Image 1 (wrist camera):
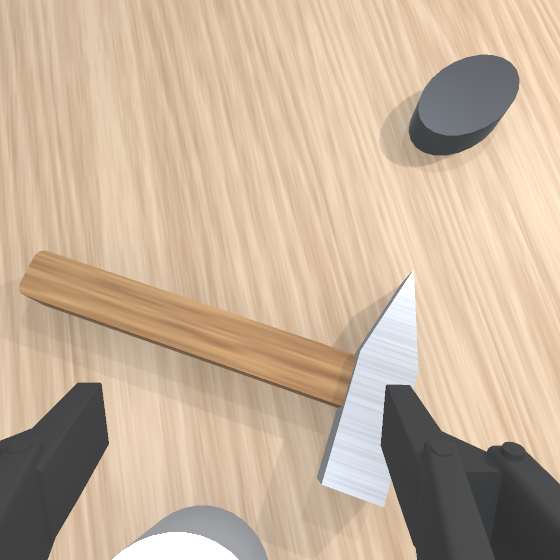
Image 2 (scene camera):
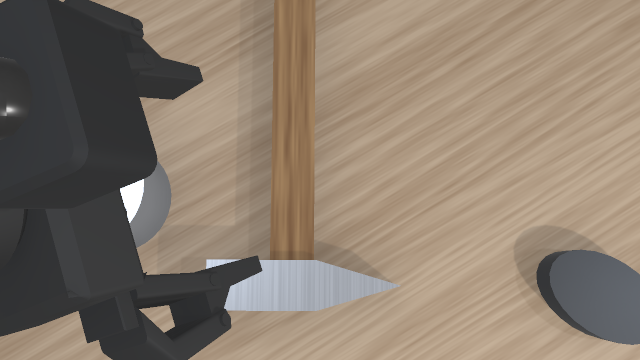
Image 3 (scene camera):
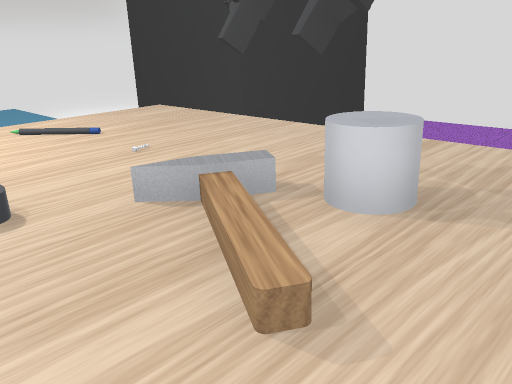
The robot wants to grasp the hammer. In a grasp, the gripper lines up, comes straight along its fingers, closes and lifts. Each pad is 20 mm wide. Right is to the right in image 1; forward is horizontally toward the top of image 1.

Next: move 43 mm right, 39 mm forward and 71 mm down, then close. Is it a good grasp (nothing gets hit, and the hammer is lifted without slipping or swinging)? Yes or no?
No

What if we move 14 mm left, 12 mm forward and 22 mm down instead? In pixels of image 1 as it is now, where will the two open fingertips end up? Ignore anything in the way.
(89, 379) and (324, 381)

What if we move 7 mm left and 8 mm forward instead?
(83, 384) and (356, 386)
